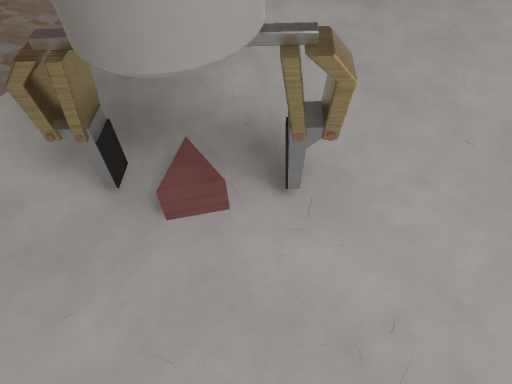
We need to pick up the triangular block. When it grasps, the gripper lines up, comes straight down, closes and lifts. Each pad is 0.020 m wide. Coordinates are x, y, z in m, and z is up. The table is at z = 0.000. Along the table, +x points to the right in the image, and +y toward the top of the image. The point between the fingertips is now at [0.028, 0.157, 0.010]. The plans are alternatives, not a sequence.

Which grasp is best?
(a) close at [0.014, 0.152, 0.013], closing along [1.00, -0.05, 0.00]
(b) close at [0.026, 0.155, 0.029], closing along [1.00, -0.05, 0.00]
(a)

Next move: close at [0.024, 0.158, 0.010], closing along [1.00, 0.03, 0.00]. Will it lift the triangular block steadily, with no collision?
Yes

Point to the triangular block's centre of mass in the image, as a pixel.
[192, 183]

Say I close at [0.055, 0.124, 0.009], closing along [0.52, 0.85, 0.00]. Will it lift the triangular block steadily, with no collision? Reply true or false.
false

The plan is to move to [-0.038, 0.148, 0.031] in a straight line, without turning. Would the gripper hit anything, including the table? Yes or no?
Yes

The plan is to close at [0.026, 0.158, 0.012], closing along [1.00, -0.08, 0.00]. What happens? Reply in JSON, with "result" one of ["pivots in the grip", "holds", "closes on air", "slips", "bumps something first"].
{"result": "holds"}

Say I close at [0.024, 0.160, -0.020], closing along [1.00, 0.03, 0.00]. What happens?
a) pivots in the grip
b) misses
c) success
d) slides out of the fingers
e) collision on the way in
e

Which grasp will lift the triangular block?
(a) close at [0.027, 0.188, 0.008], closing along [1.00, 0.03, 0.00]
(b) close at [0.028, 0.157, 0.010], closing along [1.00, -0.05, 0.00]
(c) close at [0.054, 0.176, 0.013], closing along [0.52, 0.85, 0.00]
(b)
